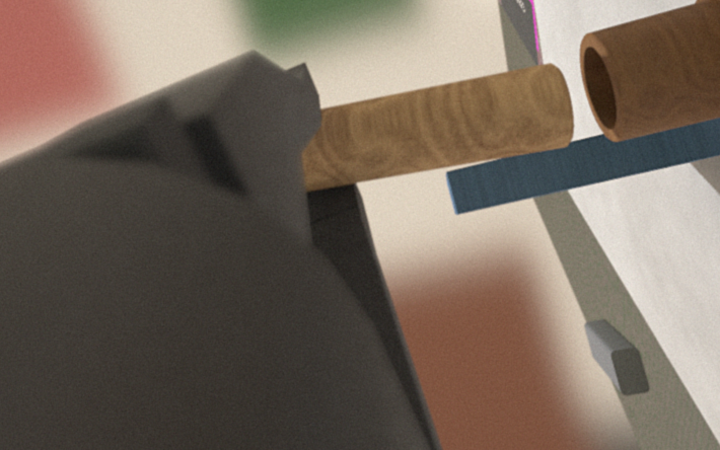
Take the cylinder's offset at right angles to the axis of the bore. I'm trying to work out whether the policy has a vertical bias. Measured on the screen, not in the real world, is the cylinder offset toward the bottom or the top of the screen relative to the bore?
Bottom
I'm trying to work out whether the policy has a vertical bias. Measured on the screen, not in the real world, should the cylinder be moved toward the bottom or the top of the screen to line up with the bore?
Top
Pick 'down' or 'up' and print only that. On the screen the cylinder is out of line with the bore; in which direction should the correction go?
up
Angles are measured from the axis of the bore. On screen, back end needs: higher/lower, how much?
Lower, 4°
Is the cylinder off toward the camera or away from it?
toward
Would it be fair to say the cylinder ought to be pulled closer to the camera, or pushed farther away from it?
pushed
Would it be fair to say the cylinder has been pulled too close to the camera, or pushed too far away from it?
pulled
